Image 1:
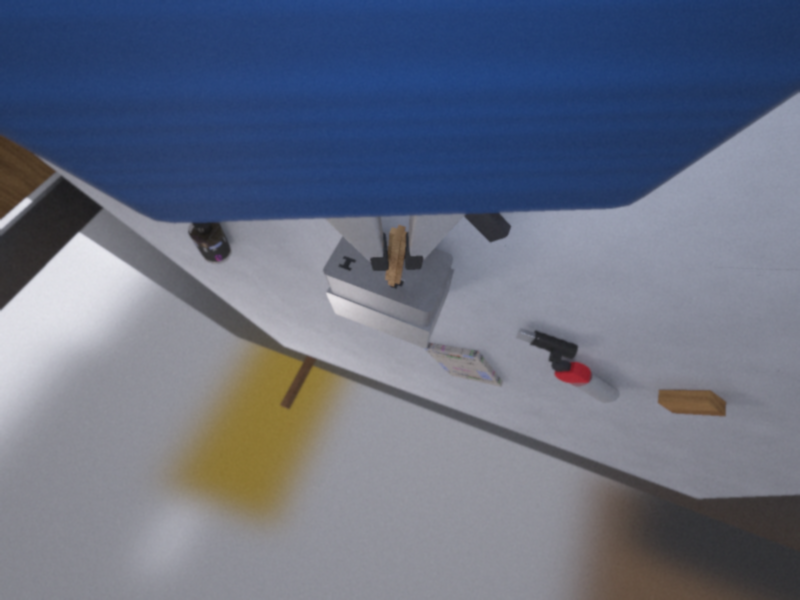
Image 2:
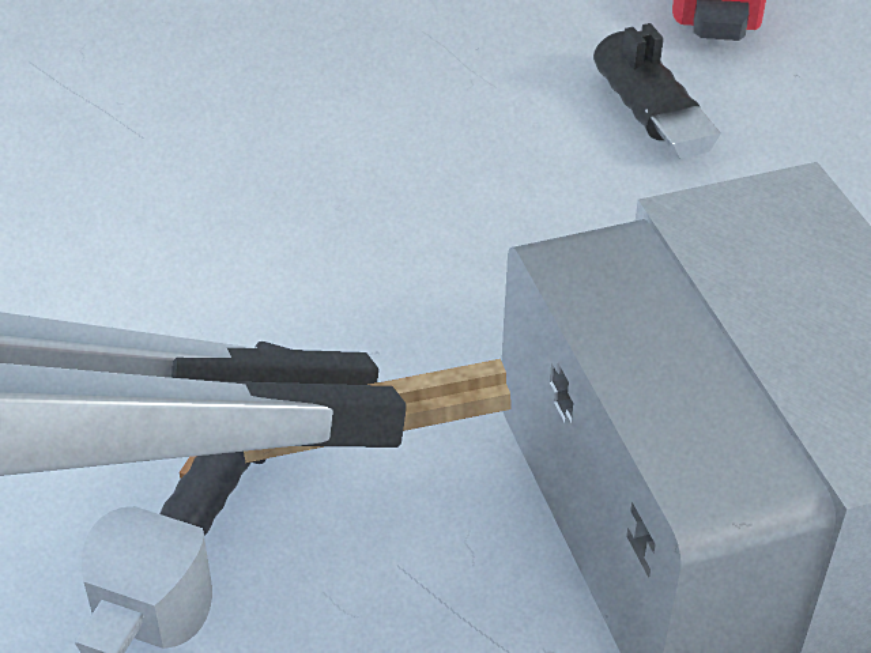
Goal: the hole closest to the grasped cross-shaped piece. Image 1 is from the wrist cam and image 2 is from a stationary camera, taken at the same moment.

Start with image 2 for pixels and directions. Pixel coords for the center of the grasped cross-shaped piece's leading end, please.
(503,384)

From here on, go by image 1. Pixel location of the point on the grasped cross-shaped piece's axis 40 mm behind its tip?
(398,237)

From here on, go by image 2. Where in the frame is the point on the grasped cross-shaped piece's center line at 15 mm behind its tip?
(415,402)

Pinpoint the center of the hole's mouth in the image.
(561,392)

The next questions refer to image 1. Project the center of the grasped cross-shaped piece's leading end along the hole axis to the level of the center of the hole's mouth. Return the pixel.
(393,287)

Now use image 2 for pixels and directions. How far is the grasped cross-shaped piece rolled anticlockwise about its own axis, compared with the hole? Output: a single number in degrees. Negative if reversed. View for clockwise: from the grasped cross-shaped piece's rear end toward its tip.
5

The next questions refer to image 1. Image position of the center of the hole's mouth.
(395,281)

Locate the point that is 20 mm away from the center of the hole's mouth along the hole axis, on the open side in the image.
(395,263)

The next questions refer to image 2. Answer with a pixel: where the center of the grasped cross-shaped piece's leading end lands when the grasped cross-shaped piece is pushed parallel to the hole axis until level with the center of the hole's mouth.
(561,370)

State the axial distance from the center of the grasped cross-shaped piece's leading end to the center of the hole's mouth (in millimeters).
10.4 mm

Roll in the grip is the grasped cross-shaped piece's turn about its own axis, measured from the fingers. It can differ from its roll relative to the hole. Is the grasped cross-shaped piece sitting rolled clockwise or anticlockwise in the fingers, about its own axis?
clockwise

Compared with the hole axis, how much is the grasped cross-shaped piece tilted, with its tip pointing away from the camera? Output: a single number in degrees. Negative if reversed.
-5

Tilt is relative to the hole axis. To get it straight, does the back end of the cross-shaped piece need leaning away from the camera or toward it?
Toward the camera

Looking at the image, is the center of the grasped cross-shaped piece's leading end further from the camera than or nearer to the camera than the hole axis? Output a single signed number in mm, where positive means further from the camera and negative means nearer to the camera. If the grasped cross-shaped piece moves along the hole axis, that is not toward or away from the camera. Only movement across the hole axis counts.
-3.2

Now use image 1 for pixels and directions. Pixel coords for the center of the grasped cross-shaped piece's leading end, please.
(393,279)

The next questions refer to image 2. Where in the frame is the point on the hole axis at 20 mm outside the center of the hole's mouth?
(449,419)

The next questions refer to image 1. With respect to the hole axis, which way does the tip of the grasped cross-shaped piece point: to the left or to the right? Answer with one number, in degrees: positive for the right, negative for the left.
-5

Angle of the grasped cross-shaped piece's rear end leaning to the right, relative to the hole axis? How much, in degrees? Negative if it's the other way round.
5
